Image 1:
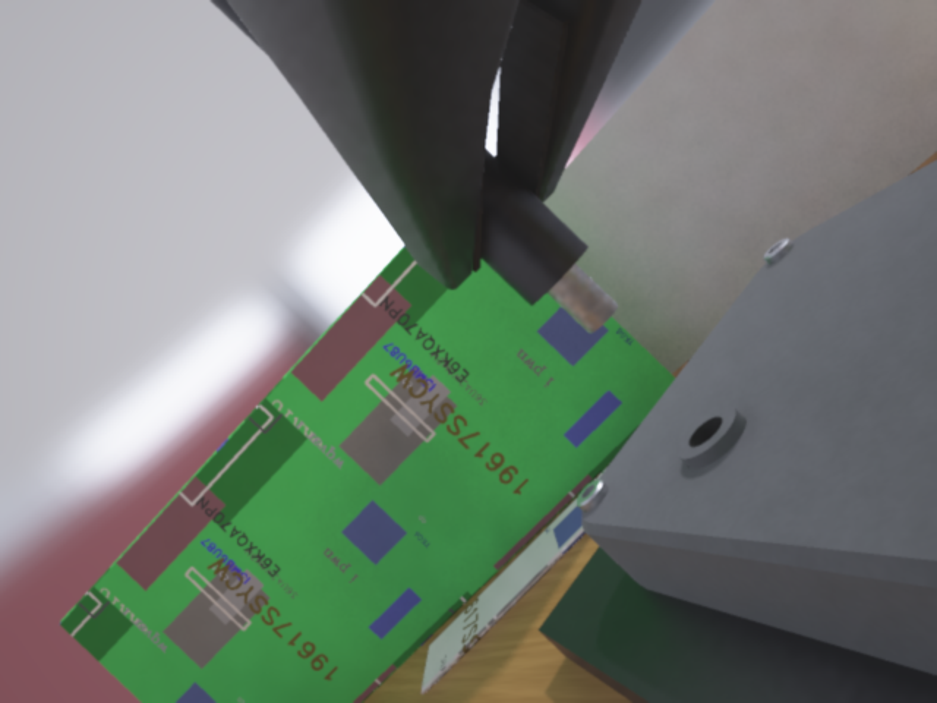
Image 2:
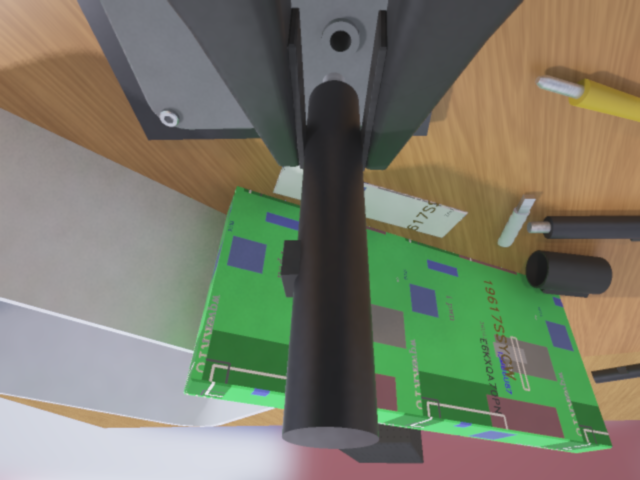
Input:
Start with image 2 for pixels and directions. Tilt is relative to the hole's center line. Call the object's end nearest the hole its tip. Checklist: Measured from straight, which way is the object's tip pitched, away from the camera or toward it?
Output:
The tip is pitched 2° away from the camera.
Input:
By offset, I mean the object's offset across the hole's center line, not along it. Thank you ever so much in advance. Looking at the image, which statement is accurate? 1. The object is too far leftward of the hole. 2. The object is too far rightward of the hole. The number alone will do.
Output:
1
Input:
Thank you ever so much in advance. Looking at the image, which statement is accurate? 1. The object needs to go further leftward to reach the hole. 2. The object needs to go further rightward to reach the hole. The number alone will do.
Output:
2
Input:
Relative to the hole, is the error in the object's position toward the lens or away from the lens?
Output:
Toward the lens
